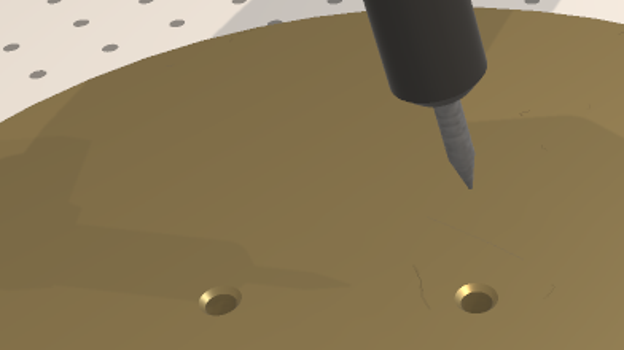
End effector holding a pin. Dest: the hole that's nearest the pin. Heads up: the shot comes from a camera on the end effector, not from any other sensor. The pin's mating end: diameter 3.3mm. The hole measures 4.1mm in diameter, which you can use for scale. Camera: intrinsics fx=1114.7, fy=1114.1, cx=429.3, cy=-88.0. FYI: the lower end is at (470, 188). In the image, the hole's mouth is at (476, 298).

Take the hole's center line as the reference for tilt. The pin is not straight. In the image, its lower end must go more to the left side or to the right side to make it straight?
left
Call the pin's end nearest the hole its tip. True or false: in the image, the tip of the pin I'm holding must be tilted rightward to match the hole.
False
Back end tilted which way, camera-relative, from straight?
Toward the camera.
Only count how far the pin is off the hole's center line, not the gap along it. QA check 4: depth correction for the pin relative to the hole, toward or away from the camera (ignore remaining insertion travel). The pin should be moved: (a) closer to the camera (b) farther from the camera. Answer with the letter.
b
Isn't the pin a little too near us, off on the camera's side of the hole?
Yes
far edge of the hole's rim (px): (475, 287)
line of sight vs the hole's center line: 48 degrees
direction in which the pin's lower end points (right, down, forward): [0.24, 0.89, 0.40]
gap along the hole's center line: 18.4 mm
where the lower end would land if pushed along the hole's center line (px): (476, 307)
